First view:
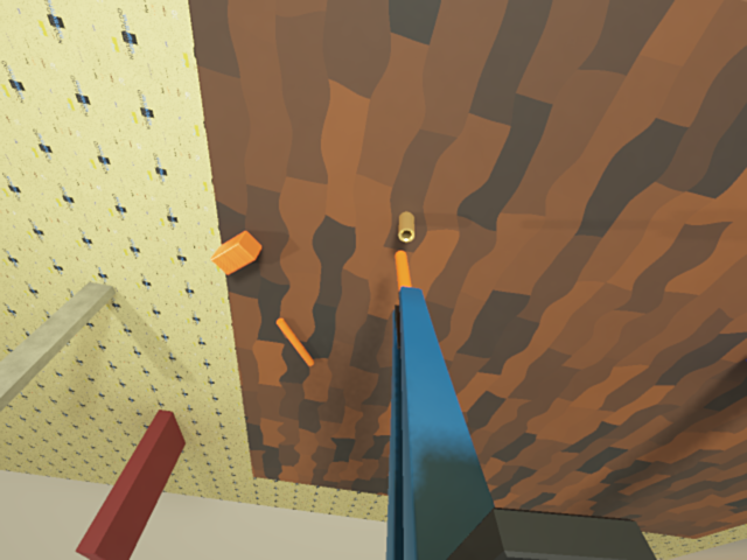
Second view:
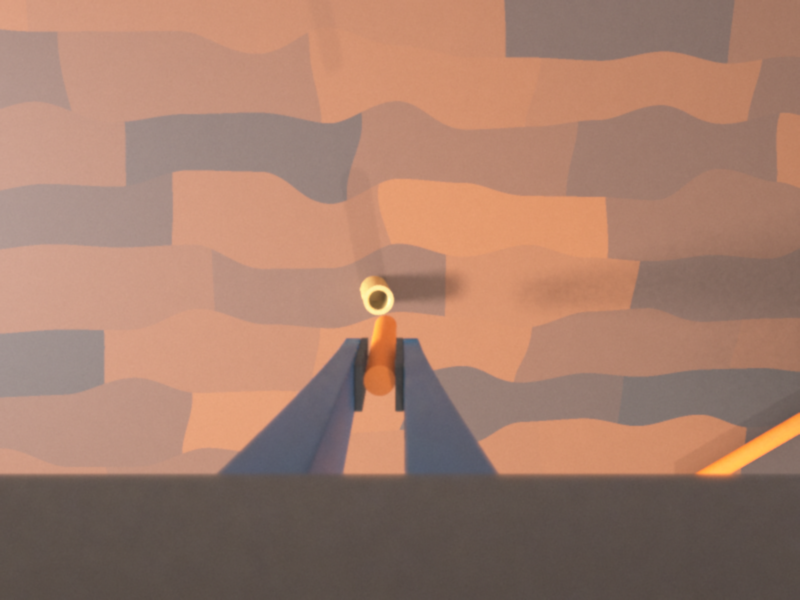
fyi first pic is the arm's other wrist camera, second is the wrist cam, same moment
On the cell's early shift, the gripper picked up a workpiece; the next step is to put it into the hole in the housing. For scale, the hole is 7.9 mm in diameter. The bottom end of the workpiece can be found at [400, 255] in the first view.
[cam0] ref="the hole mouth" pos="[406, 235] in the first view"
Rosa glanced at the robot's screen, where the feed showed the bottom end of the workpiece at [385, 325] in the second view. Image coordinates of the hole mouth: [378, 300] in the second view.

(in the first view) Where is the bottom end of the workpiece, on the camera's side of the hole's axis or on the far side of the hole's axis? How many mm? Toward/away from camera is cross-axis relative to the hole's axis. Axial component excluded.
camera's side, 0.5 mm
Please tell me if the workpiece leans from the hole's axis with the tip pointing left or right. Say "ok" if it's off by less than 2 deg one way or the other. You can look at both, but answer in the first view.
left
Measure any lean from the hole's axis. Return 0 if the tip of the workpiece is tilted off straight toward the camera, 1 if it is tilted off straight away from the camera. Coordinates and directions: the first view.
1
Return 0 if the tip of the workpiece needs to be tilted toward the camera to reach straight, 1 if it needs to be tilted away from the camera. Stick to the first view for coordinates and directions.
0
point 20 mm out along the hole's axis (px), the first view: [406, 250]
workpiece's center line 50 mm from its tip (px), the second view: [382, 357]
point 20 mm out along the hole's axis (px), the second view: [382, 310]
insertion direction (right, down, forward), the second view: [-0.11, -0.19, 0.98]
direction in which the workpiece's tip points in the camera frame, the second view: [0.00, -0.14, 0.99]
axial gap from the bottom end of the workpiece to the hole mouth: 26.6 mm
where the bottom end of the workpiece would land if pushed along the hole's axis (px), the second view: [380, 310]
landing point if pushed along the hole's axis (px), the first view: [400, 234]
